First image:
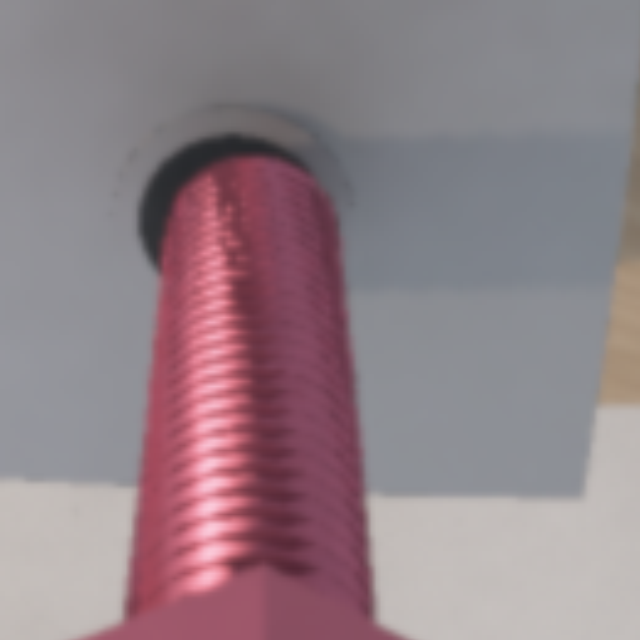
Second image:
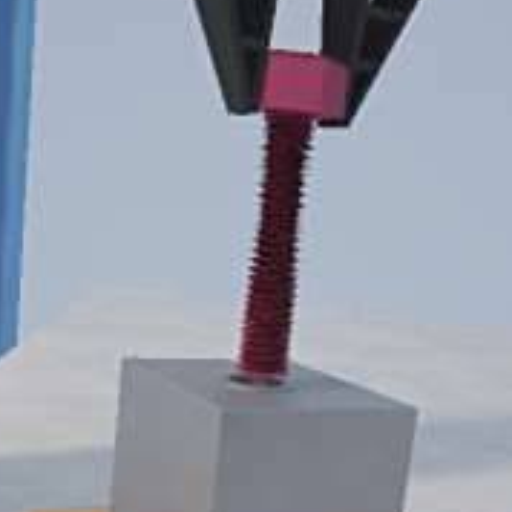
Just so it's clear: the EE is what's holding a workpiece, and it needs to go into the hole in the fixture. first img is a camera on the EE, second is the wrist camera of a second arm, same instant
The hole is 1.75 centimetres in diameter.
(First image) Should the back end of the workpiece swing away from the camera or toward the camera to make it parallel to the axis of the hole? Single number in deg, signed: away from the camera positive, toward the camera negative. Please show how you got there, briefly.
Leading end at (252, 233)
50 mm back along its center line: (251, 544)
If it were straight, that would be at (251, 544)
The difference has a component of 0.0 px away from the camera
At about 12.37 px/mm, that's 0.0 / 12.37 = 0.0 mm
Its back end leans asin(0.0 / 50) = 0° that way
Answer: 0

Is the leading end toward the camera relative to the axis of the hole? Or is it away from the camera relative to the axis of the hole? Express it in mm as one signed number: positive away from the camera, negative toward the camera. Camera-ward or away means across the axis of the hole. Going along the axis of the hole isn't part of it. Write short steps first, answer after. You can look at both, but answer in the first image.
The first image: leading end at (252, 233), hole at (232, 222)
The second image: leading end at (262, 372), hole at (255, 380)
Let g be the gap along the axis, d the offset away from the first image's camera, and s the offset to the right in the first image
s ≈ 1.8 mm
In the first image it looks 1.0 mm out along the axis: 0.41 g + 0.91 d - 0.01 s = 1.0
In the second image it looks 2.4 mm out along the axis: 0.98 g - 0.15 d + 0.09 s = 2.4
Solving: g = 2.3 mm, d = 0.1 mm
Answer: 0.1
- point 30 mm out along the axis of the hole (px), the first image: (228, 381)
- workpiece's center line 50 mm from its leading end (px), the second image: (281, 198)
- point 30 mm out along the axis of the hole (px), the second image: (267, 277)
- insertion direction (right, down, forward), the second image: [-0.10, 0.97, 0.21]
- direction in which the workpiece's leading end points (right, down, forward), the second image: [-0.10, 0.97, 0.21]
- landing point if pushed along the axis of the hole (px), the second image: (261, 380)
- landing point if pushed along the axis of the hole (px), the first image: (252, 223)
